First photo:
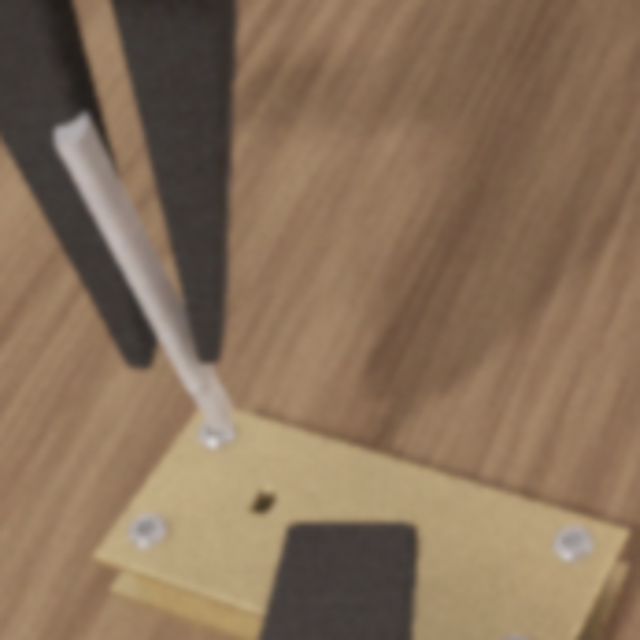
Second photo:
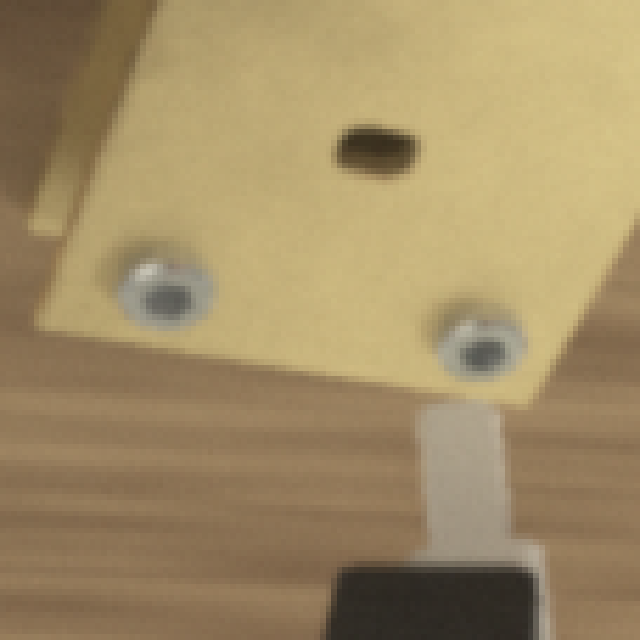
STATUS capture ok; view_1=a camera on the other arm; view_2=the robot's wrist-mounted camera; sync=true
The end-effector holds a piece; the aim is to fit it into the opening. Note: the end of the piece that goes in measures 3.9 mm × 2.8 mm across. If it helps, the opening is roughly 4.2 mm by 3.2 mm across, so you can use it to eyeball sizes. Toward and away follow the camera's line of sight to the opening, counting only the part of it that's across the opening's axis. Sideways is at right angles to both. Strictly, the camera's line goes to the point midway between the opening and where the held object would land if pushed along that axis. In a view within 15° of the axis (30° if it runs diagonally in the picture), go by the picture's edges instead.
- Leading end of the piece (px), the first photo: (223, 420)
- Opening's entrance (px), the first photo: (262, 501)
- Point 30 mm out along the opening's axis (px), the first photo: (209, 338)
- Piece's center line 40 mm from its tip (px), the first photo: (78, 142)
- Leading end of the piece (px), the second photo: (458, 416)
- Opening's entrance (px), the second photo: (377, 153)
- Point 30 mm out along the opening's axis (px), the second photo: (469, 609)
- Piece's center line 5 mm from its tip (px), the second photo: (467, 505)
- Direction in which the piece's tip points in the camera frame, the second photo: [-0.14, -0.89, 0.44]
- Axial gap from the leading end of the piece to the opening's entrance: 17.5 mm
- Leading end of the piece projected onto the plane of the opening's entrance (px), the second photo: (405, 166)
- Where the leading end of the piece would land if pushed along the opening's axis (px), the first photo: (253, 510)
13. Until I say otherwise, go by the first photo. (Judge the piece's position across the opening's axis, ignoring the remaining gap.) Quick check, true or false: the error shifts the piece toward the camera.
True
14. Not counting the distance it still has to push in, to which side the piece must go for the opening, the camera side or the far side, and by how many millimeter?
To the far side, 1.0 mm.
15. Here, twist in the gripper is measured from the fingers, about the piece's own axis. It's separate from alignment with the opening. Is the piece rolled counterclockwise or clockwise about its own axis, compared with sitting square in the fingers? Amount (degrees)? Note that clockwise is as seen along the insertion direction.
0°
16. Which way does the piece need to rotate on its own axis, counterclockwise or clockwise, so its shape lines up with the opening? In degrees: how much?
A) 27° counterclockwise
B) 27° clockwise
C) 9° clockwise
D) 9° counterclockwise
B
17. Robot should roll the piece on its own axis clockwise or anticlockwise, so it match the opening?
clockwise
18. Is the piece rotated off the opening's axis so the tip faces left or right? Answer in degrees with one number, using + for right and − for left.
7
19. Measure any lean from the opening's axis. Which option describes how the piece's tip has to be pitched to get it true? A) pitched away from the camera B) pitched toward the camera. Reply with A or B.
A
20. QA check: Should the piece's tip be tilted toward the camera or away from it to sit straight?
The tip should be tilted 7° away from the camera.
